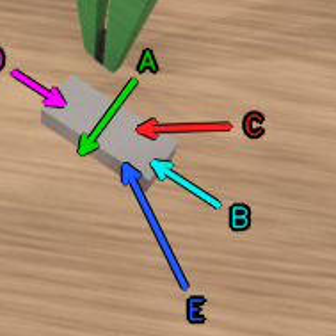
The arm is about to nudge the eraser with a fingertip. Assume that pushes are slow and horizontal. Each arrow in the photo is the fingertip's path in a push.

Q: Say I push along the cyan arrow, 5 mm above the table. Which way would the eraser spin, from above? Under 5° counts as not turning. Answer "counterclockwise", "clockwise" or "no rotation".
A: no rotation
